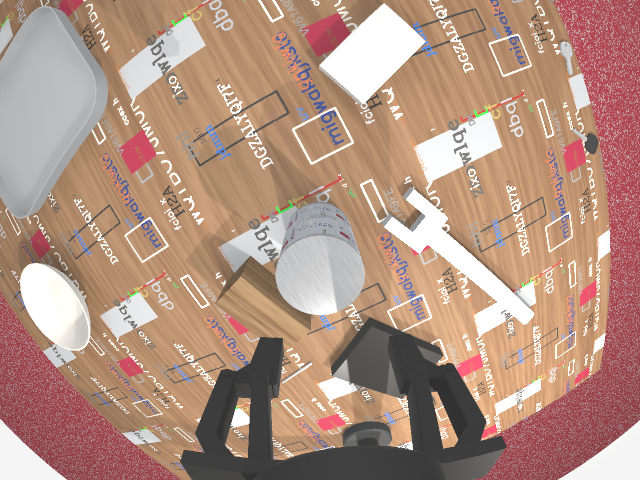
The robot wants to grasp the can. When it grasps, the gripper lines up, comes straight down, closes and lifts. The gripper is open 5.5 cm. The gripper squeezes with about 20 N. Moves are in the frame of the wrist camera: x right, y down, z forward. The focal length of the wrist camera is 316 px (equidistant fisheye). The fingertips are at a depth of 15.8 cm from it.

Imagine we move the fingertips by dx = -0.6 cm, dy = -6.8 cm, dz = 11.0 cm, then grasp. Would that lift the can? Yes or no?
No

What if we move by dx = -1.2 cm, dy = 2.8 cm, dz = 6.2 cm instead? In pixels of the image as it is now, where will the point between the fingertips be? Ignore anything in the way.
[315, 353]

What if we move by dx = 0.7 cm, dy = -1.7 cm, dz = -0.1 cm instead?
[351, 314]

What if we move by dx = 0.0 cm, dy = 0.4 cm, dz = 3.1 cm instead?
[333, 334]

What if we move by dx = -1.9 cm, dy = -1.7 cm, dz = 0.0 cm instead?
[300, 312]

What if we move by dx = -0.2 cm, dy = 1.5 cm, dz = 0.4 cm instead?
[331, 368]

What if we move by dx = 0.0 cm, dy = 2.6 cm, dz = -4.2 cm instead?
[340, 429]

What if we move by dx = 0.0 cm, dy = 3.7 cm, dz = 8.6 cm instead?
[330, 353]

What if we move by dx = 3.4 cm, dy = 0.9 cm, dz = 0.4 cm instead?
[397, 355]
